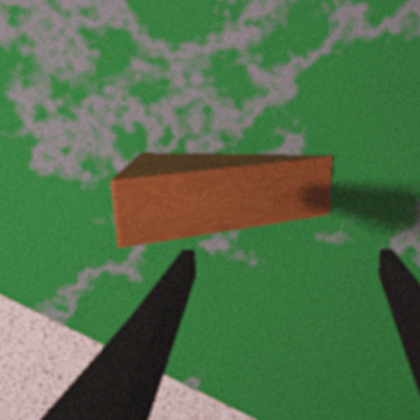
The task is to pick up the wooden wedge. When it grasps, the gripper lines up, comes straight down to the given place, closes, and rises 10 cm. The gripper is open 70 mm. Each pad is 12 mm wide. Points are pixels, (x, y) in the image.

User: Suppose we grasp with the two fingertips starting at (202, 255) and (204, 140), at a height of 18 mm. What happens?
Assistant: It's held firmly, and lifts cleanly.
